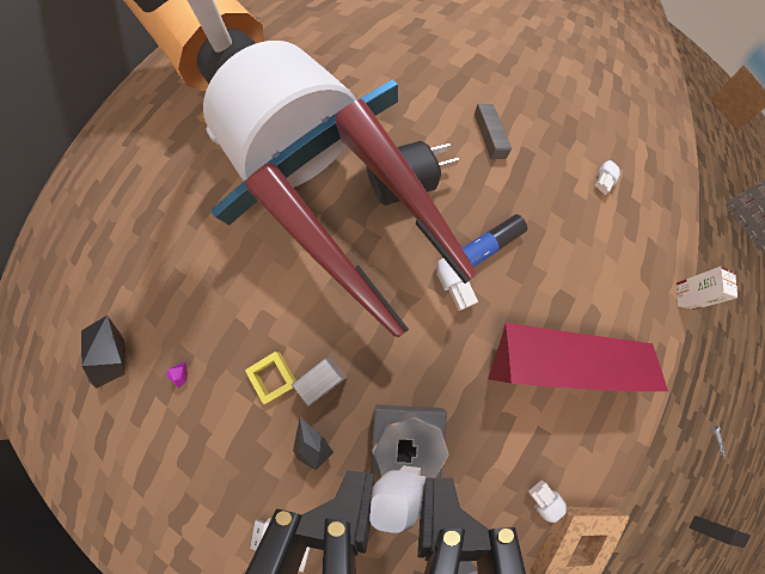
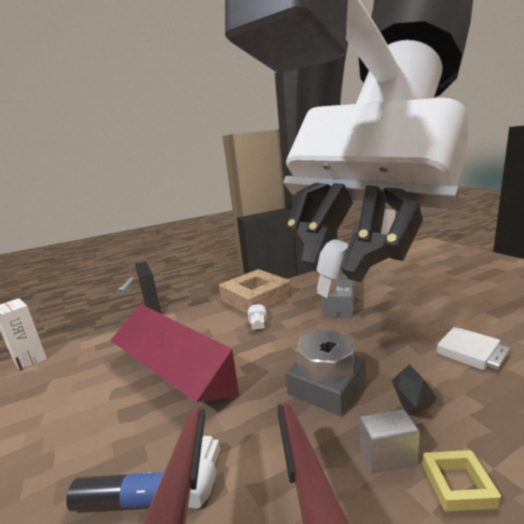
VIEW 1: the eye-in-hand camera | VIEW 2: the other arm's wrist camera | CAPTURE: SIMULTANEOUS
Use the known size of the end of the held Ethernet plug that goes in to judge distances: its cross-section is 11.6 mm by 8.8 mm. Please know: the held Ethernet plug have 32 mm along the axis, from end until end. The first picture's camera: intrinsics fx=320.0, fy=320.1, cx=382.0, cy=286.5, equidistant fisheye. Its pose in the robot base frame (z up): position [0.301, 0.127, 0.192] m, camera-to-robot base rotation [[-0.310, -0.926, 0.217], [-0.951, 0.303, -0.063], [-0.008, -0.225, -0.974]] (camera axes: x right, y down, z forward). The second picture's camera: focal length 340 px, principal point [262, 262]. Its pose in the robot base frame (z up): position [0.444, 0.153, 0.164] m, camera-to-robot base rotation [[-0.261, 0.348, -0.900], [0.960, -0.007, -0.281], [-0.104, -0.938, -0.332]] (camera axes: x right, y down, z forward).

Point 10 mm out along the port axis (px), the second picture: [327, 333]
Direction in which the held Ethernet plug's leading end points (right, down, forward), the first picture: [0.28, 0.26, 0.93]

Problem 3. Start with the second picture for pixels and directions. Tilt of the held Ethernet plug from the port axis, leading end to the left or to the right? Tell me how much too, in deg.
13 degrees left

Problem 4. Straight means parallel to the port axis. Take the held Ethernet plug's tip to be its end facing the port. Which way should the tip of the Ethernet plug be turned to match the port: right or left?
Right
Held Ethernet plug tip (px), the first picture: [410, 480]
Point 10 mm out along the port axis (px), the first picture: [406, 456]
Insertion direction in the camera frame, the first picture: [0.01, 0.23, 0.97]
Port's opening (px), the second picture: [328, 346]
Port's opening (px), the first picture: [404, 451]
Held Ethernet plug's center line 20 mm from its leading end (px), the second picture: [333, 263]
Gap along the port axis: 3.88 cm
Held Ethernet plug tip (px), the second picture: [326, 291]
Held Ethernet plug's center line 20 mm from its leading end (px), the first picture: [398, 499]

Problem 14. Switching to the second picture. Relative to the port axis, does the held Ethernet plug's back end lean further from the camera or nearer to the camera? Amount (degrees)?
9 degrees nearer

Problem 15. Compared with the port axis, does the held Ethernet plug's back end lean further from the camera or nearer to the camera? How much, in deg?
9 degrees nearer
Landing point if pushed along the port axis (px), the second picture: [329, 346]
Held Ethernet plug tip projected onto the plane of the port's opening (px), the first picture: [404, 452]
